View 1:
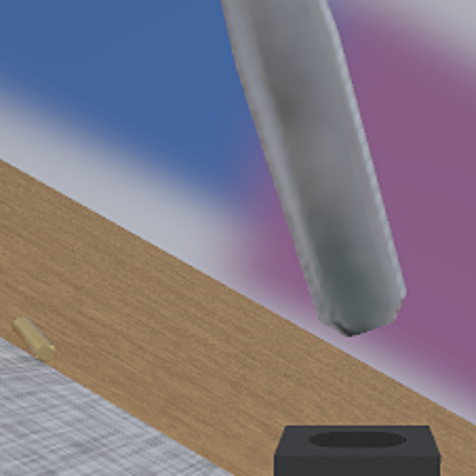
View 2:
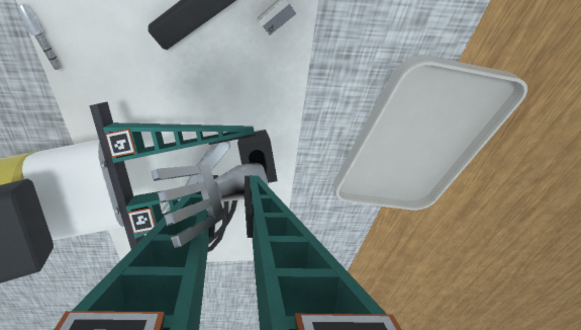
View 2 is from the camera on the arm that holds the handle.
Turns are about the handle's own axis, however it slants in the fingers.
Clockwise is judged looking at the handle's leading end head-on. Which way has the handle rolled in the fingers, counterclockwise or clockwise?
clockwise
